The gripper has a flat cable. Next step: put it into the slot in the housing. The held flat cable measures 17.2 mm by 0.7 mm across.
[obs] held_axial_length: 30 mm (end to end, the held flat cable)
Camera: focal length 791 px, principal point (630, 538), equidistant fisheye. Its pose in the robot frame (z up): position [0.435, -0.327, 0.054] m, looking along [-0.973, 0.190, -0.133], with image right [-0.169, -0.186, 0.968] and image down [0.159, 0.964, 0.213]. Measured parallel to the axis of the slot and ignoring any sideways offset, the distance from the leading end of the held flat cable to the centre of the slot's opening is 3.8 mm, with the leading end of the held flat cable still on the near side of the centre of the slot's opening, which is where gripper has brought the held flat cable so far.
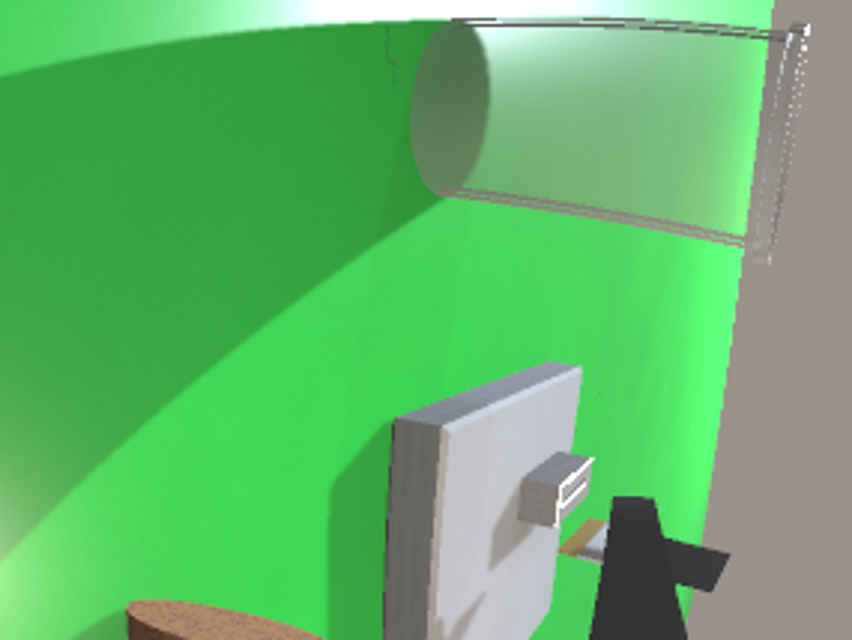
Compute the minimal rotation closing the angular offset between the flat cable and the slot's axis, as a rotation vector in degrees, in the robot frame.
[1, -6, 0]

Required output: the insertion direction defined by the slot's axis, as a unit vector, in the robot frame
[0.00, 0.00, -1.00]

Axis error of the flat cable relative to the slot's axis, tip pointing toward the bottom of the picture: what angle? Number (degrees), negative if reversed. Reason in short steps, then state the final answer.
Tip at (574, 534)
30 mm back along its center line: (721, 572)
If it were straight, that would be at (723, 567)
The difference has a component of 5.1 px toward the bottom of the picture
At about 5.24 px/mm, that's 5.1 / 5.24 = 1.0 mm
Its rear end leans asin(1.0 / 30) = 2° that way, so its tip points toward the top of the picture
Answer: -2

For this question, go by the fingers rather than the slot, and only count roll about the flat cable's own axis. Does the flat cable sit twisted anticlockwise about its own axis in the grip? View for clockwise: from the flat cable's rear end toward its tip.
no

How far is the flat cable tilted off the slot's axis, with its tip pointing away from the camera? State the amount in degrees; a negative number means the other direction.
5

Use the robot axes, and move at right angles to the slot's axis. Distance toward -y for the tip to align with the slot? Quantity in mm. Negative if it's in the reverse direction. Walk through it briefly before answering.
Move toward the bottom of the picture ≈ -8.6 mm, along [0.17, 0.98, 0.00]
Move further from the camera ≈ 10.9 mm, along [-0.98, 0.17, 0.00]
y: -8.6 × 0.98 + 10.9 × 0.17 = -6.6 mm
Answer: 6.6

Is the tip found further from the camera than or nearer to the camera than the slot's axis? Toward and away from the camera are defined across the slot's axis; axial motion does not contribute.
nearer

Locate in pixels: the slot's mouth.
(576, 491)

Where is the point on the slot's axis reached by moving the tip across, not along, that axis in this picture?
(593, 495)

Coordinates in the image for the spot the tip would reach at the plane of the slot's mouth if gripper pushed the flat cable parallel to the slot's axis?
(555, 530)
